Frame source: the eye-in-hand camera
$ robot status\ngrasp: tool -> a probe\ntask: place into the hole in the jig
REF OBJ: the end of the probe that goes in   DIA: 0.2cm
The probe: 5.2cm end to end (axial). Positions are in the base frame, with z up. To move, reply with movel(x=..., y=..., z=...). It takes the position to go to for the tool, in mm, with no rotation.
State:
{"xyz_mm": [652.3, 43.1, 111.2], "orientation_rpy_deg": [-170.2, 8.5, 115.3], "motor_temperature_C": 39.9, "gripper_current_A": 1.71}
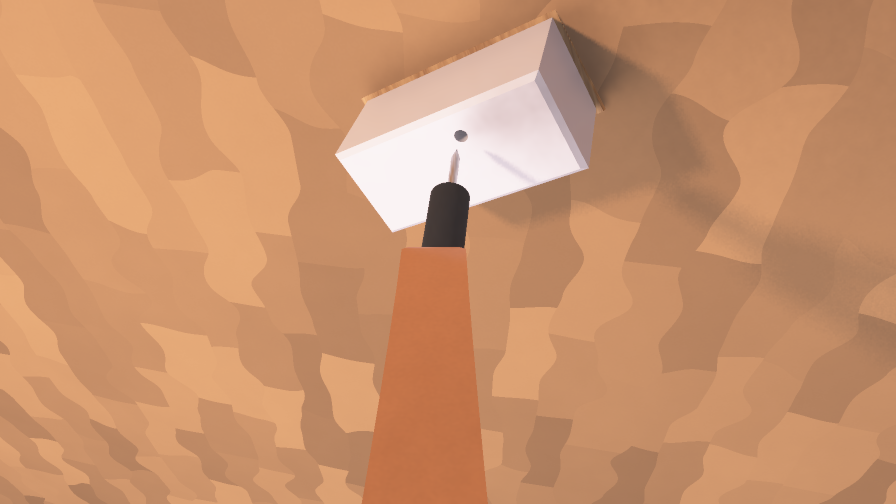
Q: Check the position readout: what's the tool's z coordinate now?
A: 111.2 mm
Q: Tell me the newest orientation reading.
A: [-170.2, 8.5, 115.3]
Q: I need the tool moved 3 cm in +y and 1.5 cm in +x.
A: movel(x=667.3, y=73.1, z=111.2)
